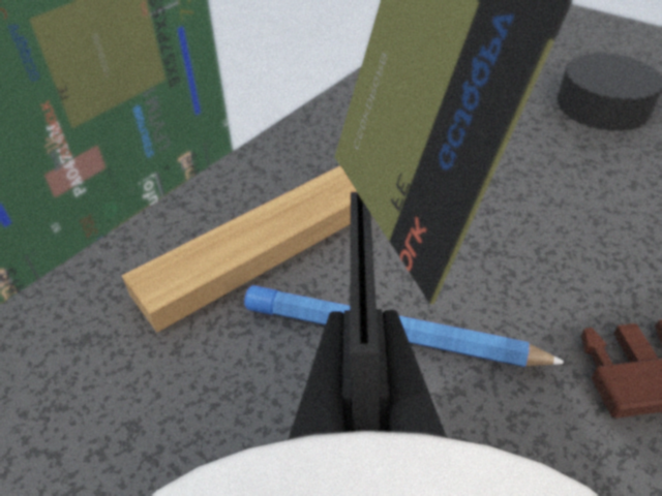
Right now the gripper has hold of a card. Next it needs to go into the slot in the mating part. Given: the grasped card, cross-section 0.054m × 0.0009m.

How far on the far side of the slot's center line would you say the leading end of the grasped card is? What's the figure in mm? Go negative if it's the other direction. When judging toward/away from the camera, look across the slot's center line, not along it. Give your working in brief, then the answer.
Tip at (375, 218), slot at (361, 254)
Gap along the axis ≈ 6.8 mm
Pushed straight in, it lands at (375, 246)
Its miss has a component of 7.7 px further from the camera
Scale that way ≈ 2.6 px/mm
Offset = 7.7 / 2.6 = 3.0 mm
So: 3.0

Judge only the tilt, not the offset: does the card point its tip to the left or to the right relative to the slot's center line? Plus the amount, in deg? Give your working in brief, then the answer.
Tip at (375, 218)
30 mm back along its center line: (425, 76)
If it were straight, that would be at (373, 70)
The difference has a component of 52.7 px to the right
At about 5.7 px/mm, that's 52.7 / 5.7 = 9.2 mm
Its tail end leans asin(9.2 / 30) = 18° that way, so its tip points to the left
So: Left, 18°

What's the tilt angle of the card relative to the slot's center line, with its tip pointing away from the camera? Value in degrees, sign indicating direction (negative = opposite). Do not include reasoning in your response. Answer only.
-1

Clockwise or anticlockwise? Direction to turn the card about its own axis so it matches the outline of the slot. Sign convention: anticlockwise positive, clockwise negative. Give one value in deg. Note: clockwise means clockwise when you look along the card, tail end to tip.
-19

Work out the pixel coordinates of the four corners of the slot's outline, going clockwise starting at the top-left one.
(356, 195), (362, 195), (368, 340), (359, 340)

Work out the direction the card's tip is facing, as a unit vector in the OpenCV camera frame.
[-0.26, 0.82, 0.52]
